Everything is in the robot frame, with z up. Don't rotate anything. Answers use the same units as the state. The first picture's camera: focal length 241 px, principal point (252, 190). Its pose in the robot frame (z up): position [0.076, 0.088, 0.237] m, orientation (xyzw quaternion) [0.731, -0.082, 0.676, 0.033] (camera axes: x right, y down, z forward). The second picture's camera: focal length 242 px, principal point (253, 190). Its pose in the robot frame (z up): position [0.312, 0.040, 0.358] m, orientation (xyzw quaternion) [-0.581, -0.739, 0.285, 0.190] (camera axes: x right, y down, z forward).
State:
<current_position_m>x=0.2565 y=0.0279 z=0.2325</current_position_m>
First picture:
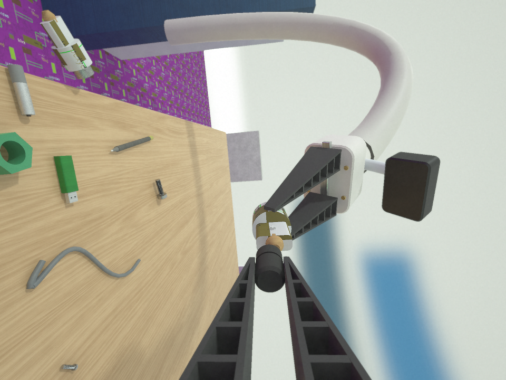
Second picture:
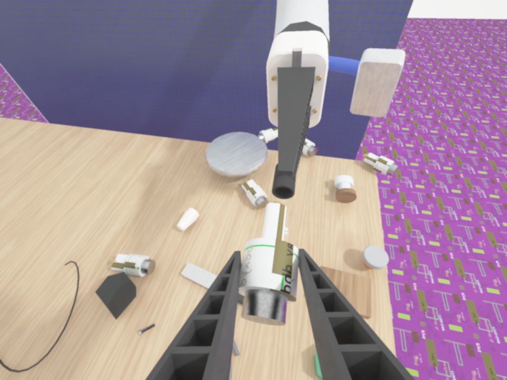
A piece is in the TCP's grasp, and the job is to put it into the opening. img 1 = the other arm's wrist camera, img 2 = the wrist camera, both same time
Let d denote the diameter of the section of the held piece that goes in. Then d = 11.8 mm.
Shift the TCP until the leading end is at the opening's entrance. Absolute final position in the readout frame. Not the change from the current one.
x=0.2439 y=0.0292 z=0.2286
